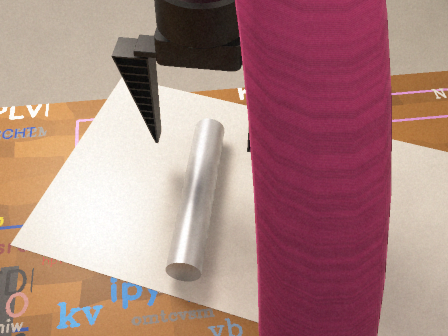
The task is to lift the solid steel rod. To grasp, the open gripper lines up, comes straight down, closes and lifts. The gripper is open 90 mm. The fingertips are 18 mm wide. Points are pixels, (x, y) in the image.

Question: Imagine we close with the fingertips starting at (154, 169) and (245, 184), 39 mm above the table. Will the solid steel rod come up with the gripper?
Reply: No
